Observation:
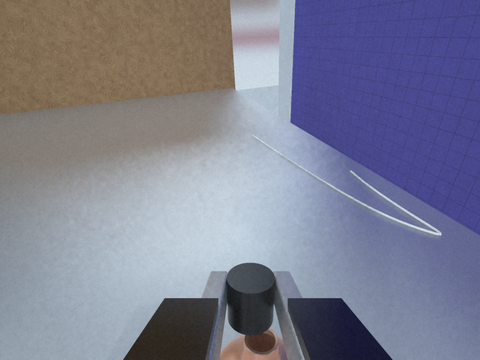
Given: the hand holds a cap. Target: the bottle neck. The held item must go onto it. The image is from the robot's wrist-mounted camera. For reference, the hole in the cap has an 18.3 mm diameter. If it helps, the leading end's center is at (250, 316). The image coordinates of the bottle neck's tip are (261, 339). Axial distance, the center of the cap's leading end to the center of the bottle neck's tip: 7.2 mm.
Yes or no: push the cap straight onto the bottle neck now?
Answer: No. Move the cap 5.4 mm right and 6.0 mm toward the camera. Then guide it straight on.
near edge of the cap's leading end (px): (249, 335)
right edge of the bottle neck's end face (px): (278, 340)
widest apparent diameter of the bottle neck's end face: 35 px
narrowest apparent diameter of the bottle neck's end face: 30 px
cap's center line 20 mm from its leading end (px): (250, 282)
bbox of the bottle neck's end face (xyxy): [244, 325, 278, 355]
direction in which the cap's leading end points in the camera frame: [0.00, 0.96, 0.29]
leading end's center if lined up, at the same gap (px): (261, 327)
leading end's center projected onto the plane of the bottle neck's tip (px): (250, 328)
